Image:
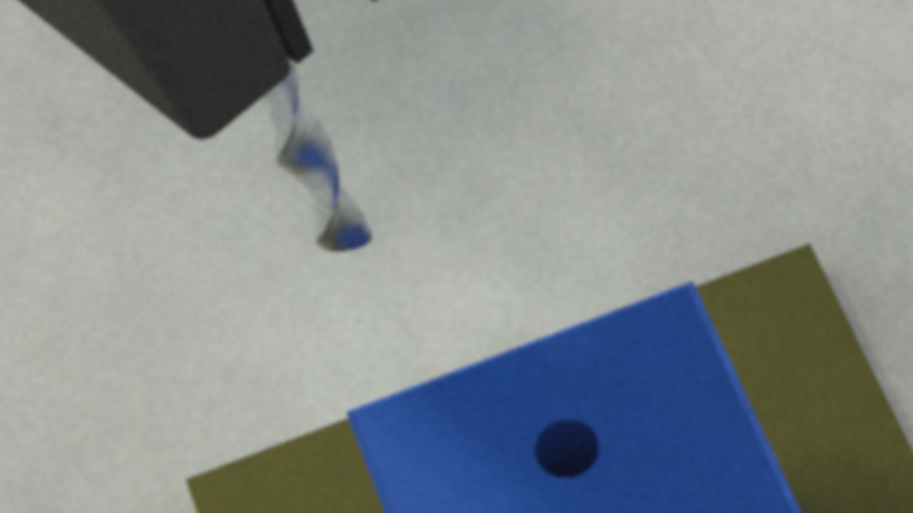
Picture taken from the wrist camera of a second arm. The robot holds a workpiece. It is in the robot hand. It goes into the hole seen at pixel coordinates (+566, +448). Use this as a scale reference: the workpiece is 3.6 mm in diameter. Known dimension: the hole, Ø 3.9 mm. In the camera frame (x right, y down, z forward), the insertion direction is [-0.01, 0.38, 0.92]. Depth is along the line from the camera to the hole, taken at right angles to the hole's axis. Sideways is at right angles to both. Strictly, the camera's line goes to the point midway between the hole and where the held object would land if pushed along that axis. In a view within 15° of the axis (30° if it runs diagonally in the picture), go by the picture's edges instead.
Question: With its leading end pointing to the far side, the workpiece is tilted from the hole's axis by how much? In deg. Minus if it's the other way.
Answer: -2

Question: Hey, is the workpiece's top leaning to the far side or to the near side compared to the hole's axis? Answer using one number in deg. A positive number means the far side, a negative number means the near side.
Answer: 2

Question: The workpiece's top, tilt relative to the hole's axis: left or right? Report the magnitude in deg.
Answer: 2 degrees left

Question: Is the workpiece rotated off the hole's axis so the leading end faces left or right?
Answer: Right

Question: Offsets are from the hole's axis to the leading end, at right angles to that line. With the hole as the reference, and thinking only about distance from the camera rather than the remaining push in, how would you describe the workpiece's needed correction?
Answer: Closer to the camera

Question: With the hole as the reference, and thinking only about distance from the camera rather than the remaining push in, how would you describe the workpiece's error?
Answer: Further from the camera than the target
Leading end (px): (344, 240)
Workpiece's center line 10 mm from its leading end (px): (301, 149)
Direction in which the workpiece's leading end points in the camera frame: [0.03, 0.41, 0.91]
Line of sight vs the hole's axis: 26 degrees
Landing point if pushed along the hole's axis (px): (347, 247)
